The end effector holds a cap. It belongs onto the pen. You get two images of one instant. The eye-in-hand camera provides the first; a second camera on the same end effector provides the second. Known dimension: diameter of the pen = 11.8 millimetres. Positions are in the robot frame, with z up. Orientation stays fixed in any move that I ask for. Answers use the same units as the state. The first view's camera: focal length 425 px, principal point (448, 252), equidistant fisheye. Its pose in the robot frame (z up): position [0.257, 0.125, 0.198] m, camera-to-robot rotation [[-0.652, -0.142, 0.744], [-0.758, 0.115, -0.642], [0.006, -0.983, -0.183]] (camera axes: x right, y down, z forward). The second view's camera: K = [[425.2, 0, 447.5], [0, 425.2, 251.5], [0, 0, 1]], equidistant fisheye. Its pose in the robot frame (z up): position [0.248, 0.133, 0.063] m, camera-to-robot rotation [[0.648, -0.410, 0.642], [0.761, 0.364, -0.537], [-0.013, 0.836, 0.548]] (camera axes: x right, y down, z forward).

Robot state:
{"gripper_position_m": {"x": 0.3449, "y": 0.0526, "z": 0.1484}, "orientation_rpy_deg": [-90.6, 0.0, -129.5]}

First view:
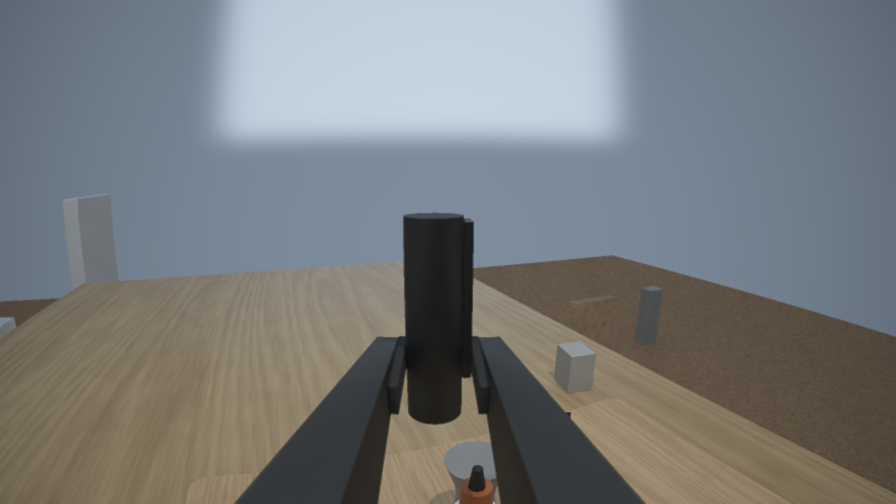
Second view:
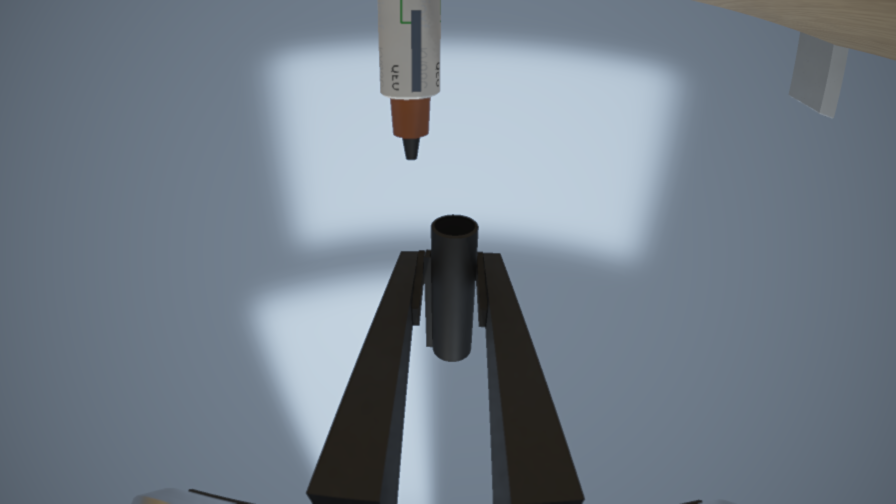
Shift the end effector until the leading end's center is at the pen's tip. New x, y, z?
{"x": 0.3365, "y": 0.0422, "z": 0.1258}
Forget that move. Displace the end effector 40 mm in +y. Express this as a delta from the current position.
{"x": 0.0000, "y": 0.0400, "z": 0.0000}
